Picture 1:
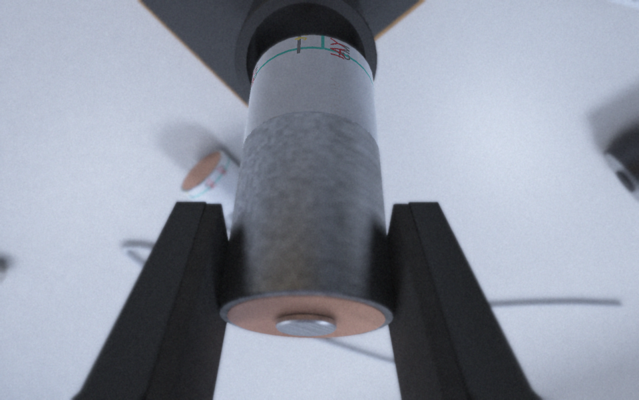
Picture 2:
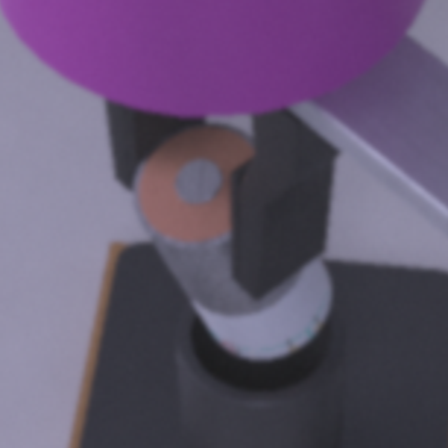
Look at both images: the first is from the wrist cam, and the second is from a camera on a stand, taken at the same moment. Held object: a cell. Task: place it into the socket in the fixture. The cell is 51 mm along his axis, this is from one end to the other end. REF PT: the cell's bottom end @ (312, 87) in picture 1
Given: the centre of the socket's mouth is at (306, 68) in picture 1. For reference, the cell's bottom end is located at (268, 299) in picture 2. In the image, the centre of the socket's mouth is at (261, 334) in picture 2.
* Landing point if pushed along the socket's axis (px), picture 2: (268, 336)
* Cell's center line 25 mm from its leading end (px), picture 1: (310, 182)
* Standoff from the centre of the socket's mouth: 12.5 mm
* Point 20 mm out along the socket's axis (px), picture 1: (305, 105)
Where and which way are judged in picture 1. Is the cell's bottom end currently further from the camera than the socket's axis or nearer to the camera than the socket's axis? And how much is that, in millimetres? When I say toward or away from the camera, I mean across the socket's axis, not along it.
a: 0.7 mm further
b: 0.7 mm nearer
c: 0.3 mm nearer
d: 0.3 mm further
b
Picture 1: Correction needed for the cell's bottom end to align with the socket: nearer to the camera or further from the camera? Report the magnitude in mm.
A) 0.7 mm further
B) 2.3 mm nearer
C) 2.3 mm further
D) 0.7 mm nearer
A
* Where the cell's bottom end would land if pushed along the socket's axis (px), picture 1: (312, 65)
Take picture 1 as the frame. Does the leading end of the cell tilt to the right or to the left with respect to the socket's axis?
Right
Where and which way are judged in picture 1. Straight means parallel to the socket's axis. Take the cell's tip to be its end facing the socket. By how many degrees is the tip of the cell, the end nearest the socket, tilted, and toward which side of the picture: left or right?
2° to the right
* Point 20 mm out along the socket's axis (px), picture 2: (260, 274)
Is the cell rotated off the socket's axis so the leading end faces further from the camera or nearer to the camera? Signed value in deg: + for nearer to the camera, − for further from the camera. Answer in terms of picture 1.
18
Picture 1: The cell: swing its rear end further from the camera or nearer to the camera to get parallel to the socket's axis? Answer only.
Nearer
